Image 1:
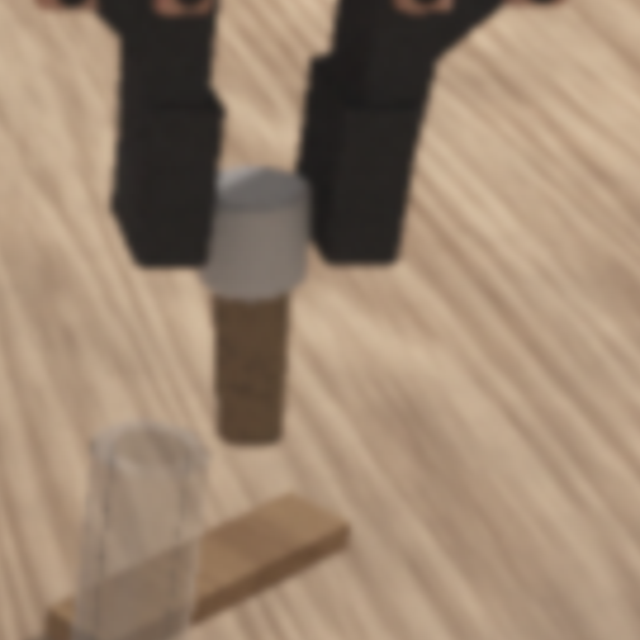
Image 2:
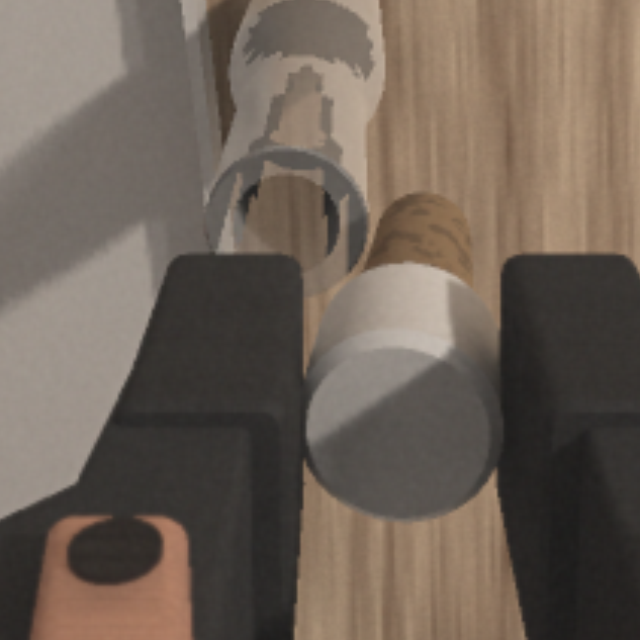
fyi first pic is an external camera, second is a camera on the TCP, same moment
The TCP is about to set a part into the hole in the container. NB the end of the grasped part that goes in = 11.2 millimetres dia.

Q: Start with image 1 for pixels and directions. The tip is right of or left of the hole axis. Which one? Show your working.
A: Tip at [250, 432], hole at [150, 447]
Gap along the axis ≈ 2.6 mm
Pushed straight in, it lands at [248, 447]
Its miss has a component of 96.6 px right
Scale that way ≈ 6.86 px/mm
Offset = 96.6 / 6.86 = 14.1 mm
=> Right
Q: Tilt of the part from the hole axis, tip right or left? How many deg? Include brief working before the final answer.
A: Tip at [250, 432]
30 mm back along its center line: [252, 248]
If it were straight, that would be at [275, 248]
The difference has a component of 22.7 px left
At about 7.25 px/mm, that's 22.7 / 7.25 = 3.1 mm
Its back end leans asin(3.1 / 30) = 6° that way, so its tip points right
=> Right, 6°
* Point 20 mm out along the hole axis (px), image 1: [163, 328]
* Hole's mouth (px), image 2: [286, 225]
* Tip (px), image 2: [423, 237]
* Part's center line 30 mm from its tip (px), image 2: [405, 371]
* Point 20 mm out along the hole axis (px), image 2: [275, 306]
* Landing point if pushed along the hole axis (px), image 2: [422, 228]
